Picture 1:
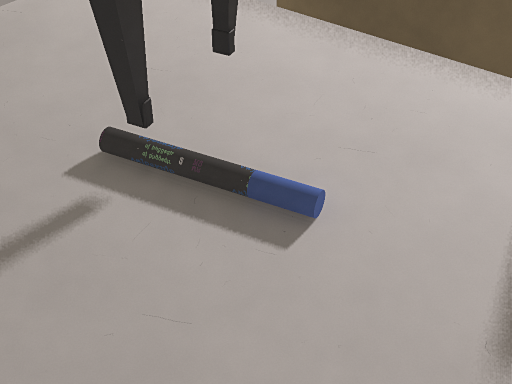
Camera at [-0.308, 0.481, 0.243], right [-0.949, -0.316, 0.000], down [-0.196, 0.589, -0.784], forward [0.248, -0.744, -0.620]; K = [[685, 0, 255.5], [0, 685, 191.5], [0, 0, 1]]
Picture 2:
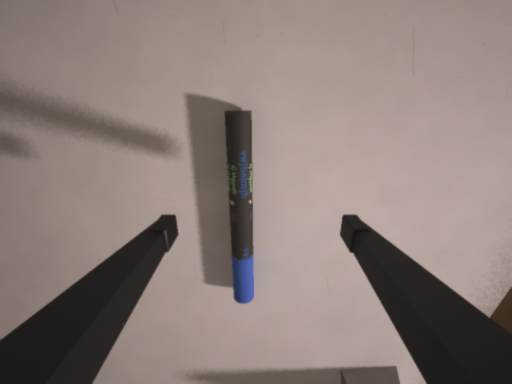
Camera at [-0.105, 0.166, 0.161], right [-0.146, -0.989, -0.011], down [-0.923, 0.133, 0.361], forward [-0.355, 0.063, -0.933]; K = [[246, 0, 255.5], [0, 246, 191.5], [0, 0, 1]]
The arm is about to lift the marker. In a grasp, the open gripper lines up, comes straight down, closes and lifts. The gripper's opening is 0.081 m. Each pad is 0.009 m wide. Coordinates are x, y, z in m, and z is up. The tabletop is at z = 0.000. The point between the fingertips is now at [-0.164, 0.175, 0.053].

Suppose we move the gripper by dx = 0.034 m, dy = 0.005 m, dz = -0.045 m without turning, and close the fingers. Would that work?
Yes.

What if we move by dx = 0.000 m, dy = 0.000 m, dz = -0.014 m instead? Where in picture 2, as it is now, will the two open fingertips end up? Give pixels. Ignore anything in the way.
[185, 213] and [333, 213]

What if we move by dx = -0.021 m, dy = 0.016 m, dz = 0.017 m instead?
[144, 285] and [318, 286]
